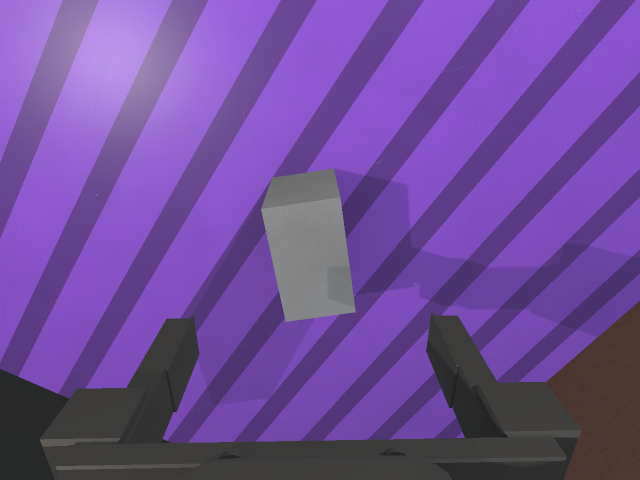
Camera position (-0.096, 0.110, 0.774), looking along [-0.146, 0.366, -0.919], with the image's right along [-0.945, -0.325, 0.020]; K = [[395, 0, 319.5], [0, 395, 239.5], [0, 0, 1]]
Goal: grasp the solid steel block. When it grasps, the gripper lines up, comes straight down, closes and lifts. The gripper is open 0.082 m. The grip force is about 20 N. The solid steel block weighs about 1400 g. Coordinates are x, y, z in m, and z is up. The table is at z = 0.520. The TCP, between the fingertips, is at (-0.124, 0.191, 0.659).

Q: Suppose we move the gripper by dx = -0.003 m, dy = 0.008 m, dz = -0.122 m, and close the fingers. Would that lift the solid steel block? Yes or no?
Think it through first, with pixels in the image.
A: Open fingertips: (249, 230) and (376, 229)
Their height above the table: 0.017 m
Way in: clear.
The fingers overlap it by 0.047 m from their tips.
Width at the pads: 0.042 m
Once gripped, the pads press on it about 5° from head-on.
Weight: about 1400 g
Center of mass: (311, 240), 0.001 m horizontally from the middle of where it's gripped
The pads can hold that.
Answer: Yes

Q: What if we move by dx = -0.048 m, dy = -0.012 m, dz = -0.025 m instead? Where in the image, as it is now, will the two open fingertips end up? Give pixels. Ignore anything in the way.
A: (332, 305) and (526, 302)

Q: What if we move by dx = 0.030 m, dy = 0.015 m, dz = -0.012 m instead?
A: (118, 325) and (332, 323)

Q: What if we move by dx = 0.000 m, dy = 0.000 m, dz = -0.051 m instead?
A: (225, 268) and (399, 267)

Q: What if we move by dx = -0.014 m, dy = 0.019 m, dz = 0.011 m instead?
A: (218, 406) and (450, 403)
